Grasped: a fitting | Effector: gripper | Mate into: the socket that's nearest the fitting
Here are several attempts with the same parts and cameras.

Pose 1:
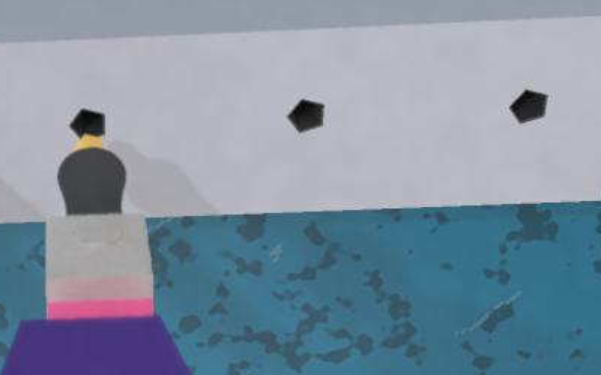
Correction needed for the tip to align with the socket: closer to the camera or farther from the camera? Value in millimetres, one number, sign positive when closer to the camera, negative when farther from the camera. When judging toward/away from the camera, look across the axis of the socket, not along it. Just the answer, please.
0.0
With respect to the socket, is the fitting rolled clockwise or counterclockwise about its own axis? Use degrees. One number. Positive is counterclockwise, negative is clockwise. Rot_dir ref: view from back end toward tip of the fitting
0
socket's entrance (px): (88, 125)

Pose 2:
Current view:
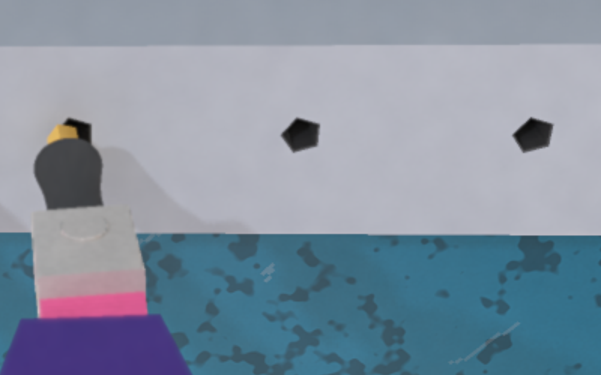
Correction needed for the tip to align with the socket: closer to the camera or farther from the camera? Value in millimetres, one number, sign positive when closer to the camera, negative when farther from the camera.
+0.1
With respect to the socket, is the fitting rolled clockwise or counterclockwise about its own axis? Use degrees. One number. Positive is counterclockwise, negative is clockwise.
+2
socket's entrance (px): (74, 135)

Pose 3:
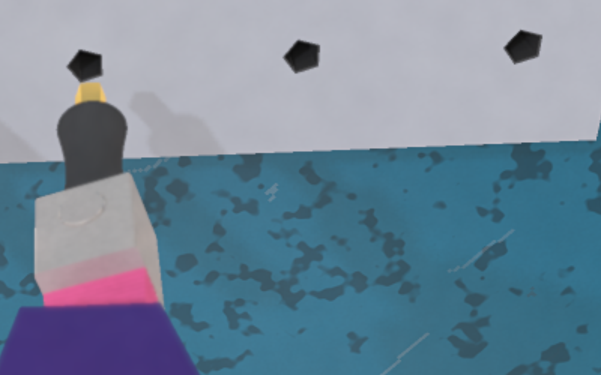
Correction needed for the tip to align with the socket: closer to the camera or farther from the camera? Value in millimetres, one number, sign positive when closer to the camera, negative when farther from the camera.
-2.0
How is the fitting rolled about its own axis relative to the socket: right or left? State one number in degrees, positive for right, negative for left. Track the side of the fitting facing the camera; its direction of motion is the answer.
-17
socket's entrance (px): (86, 65)

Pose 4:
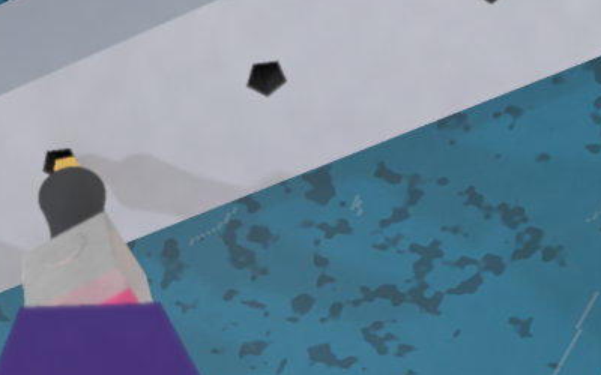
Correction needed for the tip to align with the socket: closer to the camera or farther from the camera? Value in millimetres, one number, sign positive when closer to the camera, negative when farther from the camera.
-0.6
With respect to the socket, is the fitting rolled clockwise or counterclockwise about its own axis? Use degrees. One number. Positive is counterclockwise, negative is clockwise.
+4
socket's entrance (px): (60, 164)

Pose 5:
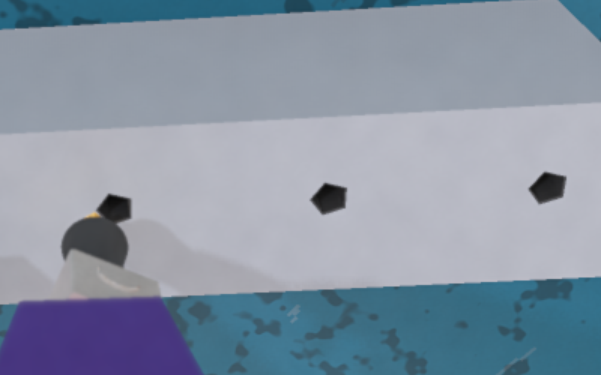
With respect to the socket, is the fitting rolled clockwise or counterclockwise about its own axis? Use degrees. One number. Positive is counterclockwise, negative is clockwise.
-25
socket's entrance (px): (115, 209)

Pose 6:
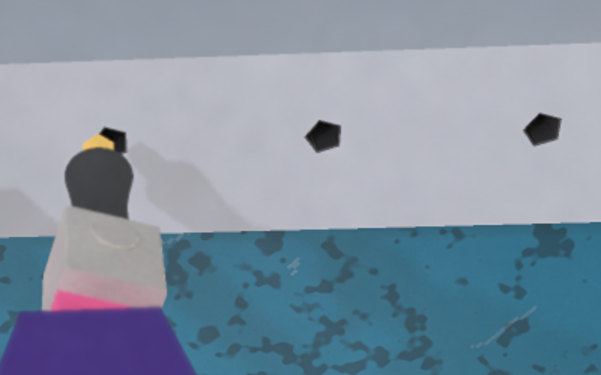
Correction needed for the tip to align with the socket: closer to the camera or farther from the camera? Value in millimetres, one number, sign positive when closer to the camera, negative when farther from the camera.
-4.2
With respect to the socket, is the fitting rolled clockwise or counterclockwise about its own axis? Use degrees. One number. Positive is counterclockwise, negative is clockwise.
-17
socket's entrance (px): (110, 143)

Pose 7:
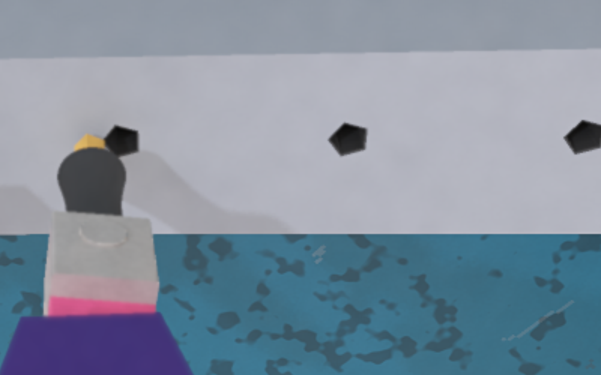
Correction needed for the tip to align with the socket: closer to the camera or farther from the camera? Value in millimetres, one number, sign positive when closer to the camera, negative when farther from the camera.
0.0
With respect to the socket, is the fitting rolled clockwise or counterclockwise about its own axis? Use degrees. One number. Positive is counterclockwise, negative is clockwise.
-8
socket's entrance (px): (121, 141)

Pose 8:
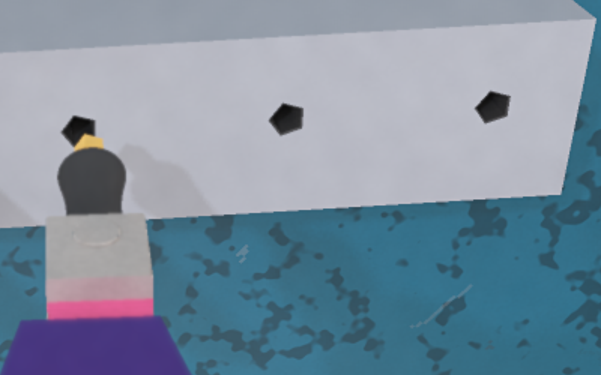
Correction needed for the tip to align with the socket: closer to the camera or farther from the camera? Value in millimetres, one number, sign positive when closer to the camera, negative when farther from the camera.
-3.0
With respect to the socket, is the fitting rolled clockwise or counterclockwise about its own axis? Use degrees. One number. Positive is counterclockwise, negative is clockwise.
+1
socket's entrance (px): (79, 131)
